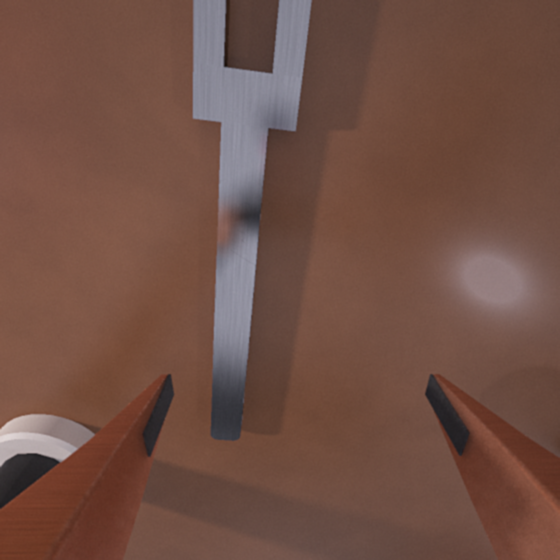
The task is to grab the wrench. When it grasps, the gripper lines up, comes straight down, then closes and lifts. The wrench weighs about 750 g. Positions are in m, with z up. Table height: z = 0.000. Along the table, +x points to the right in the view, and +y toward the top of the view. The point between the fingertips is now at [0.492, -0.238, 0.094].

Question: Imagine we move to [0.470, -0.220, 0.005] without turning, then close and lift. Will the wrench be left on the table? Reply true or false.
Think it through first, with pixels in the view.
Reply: Open fingertips: [173, 257] and [335, 257]
Their height above the table: 0.005 m
Way in: clear.
The fingers overlap it by 0.008 m from their tips.
Width at the pads: 0.023 m
Once gripped, the pads press on it about 5° from head-on.
Weight: about 750 g
Center of mass: [237, 256], 0.002 m horizontally from the middle of where it's gripped
The pads can hold that.
Answer: false

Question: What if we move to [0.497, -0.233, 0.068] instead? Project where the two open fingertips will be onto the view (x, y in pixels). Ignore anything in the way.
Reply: [198, 332] and [415, 333]

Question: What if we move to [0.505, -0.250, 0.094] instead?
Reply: [208, 405] and [452, 405]

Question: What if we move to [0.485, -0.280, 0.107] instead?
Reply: [161, 488] and [403, 486]

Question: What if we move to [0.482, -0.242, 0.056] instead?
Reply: [175, 335] and [372, 335]

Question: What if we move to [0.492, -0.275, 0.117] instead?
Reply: [168, 507] and [434, 505]

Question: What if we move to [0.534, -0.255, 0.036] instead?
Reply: [281, 333] and [452, 333]

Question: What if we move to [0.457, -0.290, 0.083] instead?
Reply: [121, 452] and [325, 451]

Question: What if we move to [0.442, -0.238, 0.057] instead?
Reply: [92, 330] and [293, 330]
